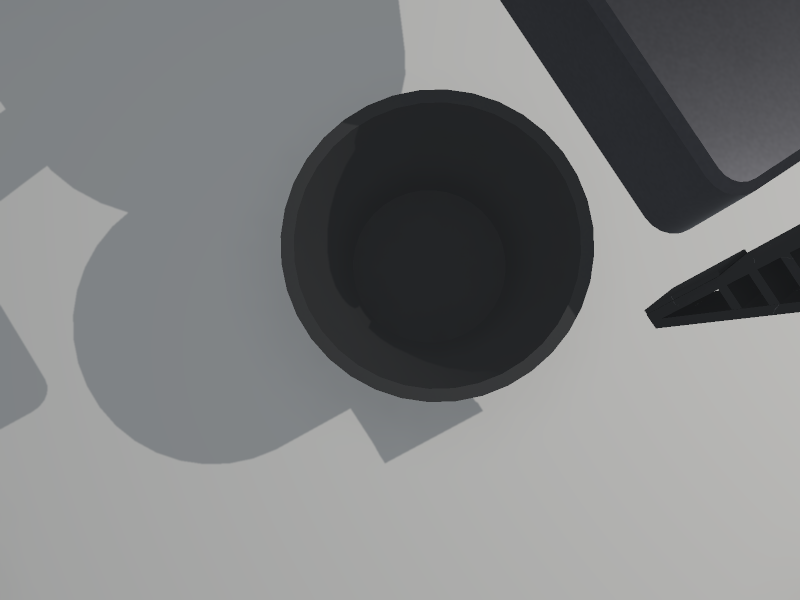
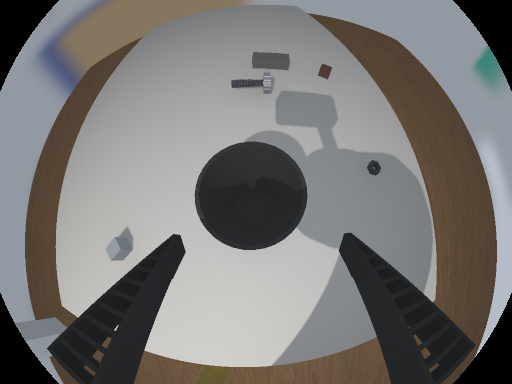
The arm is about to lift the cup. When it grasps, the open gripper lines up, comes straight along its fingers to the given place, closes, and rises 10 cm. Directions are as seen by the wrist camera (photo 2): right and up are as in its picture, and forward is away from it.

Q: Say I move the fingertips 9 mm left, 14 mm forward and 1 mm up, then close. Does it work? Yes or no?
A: No

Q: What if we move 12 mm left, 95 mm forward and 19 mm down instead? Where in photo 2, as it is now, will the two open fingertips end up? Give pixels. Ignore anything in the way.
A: (206, 235) and (293, 235)

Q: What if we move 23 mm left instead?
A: (155, 240) and (309, 245)

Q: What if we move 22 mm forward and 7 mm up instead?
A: (193, 227) and (328, 226)

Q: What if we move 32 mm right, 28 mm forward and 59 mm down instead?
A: (238, 297) and (349, 289)

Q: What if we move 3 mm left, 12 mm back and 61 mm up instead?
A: (170, 144) and (347, 142)

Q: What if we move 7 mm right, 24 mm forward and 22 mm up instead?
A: (202, 207) and (336, 206)

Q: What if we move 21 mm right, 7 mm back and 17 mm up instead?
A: (209, 221) and (374, 216)
